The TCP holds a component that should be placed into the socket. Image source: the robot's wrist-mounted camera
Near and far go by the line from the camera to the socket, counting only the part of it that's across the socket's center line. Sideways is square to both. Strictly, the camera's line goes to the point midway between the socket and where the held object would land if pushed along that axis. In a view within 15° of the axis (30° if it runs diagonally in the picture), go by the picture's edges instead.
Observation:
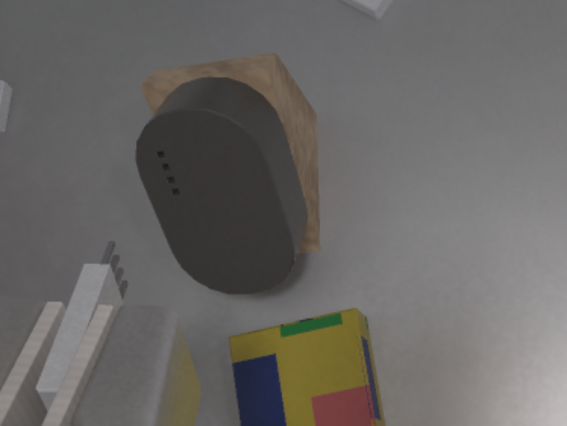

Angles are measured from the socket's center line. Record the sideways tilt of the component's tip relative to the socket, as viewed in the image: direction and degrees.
Left, 8°
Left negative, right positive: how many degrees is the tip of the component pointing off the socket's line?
-8°
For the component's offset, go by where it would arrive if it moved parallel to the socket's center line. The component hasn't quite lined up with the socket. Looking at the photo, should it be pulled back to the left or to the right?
It should be pulled back to the left.
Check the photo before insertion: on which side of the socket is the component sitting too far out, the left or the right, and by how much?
The right, 1.0 mm
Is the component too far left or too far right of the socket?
right
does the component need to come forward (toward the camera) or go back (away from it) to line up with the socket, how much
back, 6.3 mm
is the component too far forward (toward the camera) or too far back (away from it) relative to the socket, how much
too far forward, 6.3 mm
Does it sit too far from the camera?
No.
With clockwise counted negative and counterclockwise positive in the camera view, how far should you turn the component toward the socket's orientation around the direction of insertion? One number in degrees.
+11°
